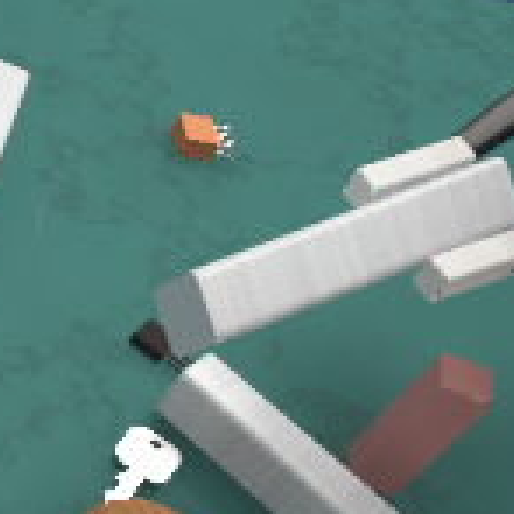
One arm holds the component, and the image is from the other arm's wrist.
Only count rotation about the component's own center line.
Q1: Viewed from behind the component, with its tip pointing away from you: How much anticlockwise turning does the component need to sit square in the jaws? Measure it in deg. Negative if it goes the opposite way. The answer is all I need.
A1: -28

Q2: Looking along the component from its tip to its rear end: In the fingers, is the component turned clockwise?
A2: Yes
